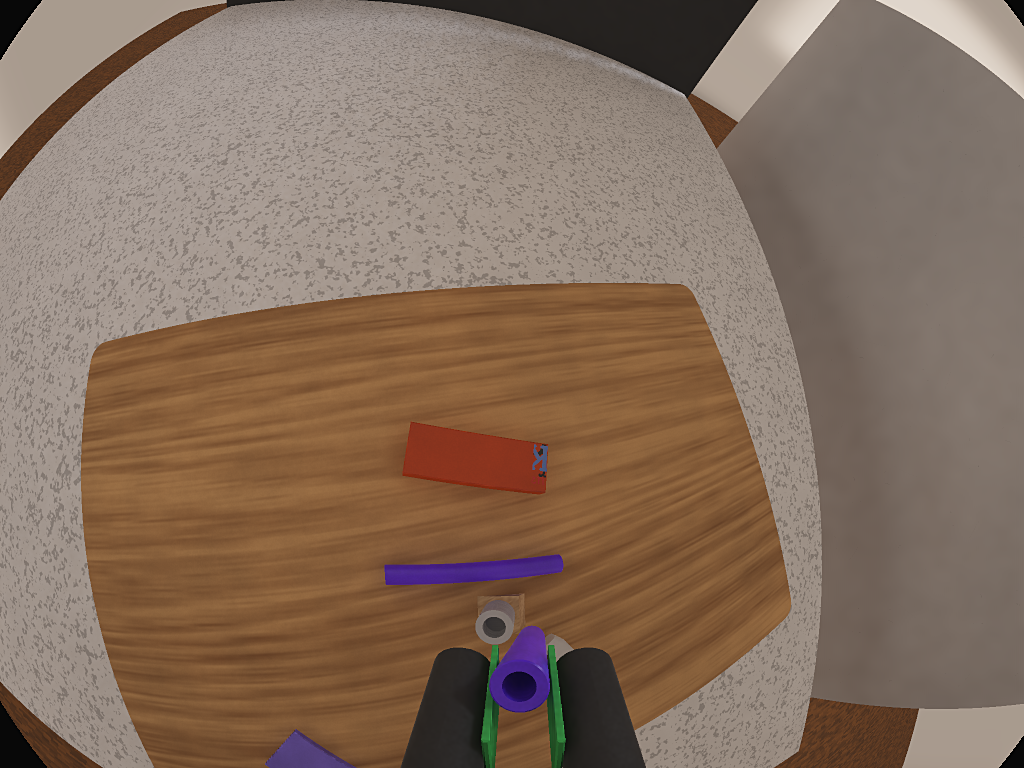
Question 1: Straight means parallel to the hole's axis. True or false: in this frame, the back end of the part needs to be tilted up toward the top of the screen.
False
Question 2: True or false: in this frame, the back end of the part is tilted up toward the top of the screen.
True
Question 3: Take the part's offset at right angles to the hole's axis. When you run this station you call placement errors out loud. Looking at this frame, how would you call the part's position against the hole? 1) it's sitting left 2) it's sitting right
2
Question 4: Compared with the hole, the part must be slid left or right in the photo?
Left
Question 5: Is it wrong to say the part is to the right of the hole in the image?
No
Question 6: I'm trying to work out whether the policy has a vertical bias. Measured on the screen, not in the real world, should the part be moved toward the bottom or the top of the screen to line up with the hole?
Bottom
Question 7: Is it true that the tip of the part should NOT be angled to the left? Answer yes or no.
no
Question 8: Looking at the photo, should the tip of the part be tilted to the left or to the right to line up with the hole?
To the left.
